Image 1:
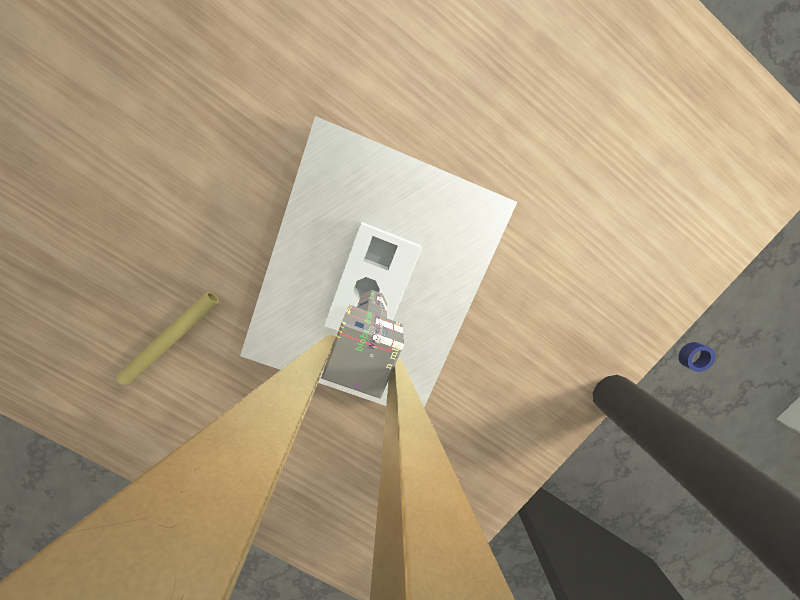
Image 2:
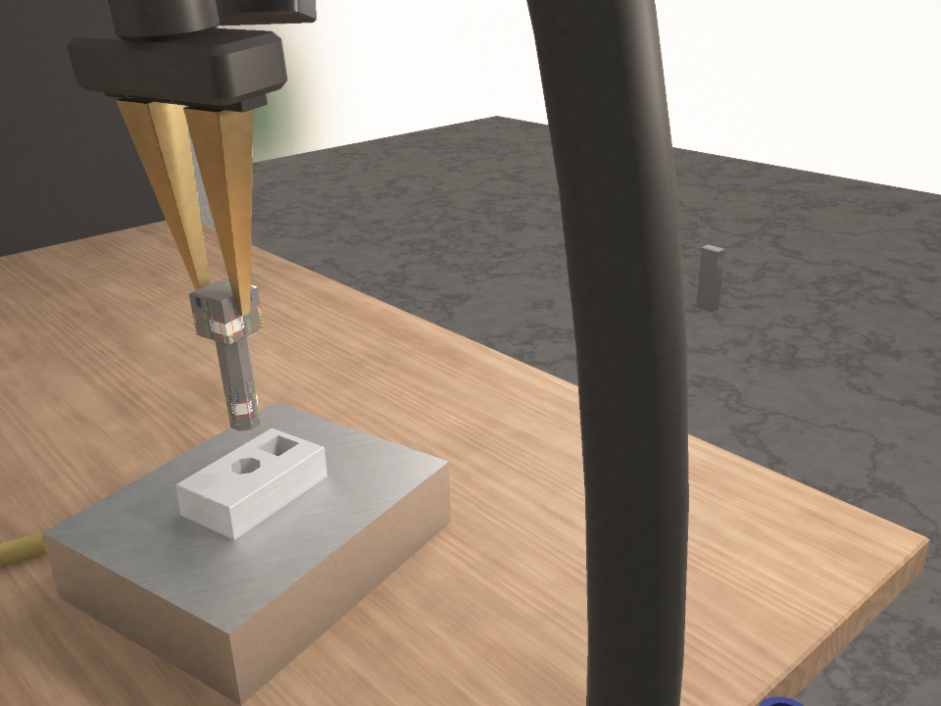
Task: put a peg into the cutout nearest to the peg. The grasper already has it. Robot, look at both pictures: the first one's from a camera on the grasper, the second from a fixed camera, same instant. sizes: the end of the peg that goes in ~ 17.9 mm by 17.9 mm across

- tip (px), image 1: [372, 304]
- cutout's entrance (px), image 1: [366, 290]
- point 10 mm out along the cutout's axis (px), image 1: [365, 293]
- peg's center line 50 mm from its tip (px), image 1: [367, 330]
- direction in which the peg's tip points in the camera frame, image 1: [-0.02, -0.26, 0.96]
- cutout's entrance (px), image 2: [245, 465]
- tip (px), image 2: [245, 422]
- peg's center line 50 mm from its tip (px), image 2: [233, 350]
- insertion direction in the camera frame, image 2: [0.02, 0.91, 0.42]
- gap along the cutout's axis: 33.1 mm
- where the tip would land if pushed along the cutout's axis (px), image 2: [252, 468]
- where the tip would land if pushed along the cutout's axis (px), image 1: [374, 293]

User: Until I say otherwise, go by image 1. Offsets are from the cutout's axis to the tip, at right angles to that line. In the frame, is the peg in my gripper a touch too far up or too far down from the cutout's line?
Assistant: down

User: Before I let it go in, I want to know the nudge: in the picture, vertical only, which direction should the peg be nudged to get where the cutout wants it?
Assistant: Up

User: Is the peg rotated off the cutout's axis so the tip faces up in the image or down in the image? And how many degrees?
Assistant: up, 2 degrees

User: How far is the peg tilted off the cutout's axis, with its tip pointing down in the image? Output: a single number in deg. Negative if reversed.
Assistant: -2
